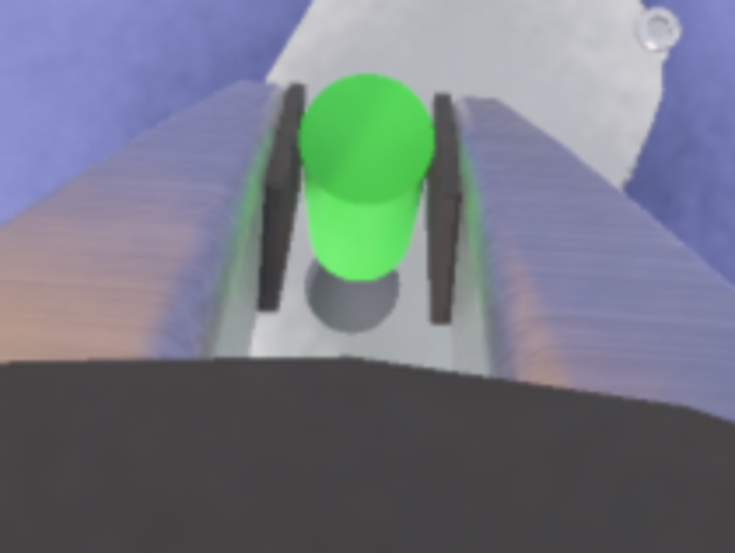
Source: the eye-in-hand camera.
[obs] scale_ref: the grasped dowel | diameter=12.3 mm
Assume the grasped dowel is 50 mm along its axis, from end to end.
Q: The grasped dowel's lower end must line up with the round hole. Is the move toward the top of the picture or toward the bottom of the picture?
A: down
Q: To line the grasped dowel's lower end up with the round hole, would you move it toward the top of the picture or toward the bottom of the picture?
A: down
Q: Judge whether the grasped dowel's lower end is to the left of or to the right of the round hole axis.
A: right
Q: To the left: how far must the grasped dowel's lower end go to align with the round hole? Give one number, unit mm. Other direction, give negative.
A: 3
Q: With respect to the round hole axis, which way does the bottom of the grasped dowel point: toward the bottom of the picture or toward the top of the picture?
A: up
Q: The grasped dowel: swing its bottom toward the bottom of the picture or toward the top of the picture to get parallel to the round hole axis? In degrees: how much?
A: 3° down
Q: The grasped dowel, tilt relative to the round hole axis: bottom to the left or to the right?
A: left
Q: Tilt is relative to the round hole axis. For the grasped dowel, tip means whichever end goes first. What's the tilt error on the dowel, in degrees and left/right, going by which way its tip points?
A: 4° left
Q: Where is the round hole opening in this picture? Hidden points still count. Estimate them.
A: x=352, y=285
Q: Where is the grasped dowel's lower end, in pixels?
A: x=360, y=228
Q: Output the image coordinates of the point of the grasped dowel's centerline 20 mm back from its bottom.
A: x=362, y=198
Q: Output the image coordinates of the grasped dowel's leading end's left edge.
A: x=309, y=228
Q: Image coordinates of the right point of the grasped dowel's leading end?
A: x=411, y=229
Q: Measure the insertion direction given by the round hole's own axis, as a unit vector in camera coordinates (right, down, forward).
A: [0.03, 0.33, 0.94]
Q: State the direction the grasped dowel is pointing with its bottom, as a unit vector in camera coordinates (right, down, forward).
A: [-0.04, 0.29, 0.96]
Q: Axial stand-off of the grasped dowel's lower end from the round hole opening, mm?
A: Can't tell exactly when looking along the axis: roughly 12 to 36 mm. A look from the side would settle it.
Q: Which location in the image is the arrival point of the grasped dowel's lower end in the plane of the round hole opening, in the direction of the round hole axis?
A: x=372, y=274
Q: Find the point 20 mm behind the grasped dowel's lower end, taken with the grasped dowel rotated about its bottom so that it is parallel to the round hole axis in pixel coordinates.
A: x=349, y=189
